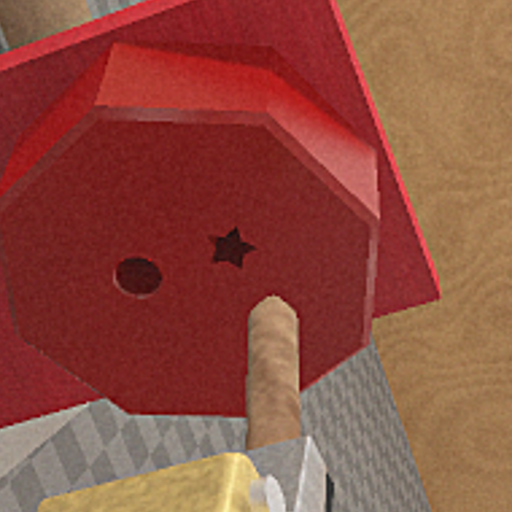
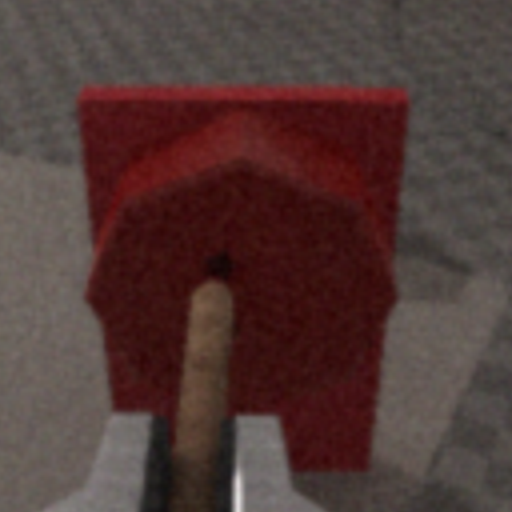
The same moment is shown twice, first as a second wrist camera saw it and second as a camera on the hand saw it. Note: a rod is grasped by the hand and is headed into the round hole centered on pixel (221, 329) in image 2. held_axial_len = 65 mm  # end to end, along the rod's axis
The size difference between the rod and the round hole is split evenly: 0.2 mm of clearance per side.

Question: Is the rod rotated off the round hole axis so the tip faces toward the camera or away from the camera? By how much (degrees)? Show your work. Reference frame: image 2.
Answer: If it were straight, the rod would be seen about 36° from end-on
It's seen about 34° from end-on
Its back end leans 36 - 34 = 2° toward the camera, so its tip points away from the camera
So: 2 degrees away
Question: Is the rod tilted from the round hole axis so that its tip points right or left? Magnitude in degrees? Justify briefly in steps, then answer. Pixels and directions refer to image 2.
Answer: Tip at [213, 288]
50 mm back along its center line: [194, 497]
If it were straight, that would be at [197, 507]
The difference has a component of 4.2 px left
At about 7.45 px/mm, that's 4.2 / 7.45 = 0.6 mm
Its back end leans asin(0.6 / 50) = 1° that way, so its tip points right
So: 1 degree right
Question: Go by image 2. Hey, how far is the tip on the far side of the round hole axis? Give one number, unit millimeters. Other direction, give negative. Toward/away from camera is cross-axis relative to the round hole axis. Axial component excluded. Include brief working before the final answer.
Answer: Image 2: tip at [213, 288], round hole at [221, 329]
Image 1: tip at [272, 303], round hole at [138, 278]
Let g be the gap along the axis, d the offset away from image 2's camera, and s the offset to the right in image 2
s ≈ -2.0 mm
In image 2 it looks -7.1 mm out along the axis: 0.62 g + 0.78 d + 0.01 s = -7.1
In image 1 it looks 19.1 mm across the axis (right is positive): -0.85 d + 0.52 s = 19.1
Solving: g = 18.4 mm, d = -23.7 mm
So: -23.7
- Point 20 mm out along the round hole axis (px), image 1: [121, 358]
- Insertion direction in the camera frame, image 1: [-0.02, -0.68, 0.73]
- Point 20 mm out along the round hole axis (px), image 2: [217, 396]
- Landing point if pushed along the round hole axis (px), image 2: [218, 231]
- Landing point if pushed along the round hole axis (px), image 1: [276, 232]
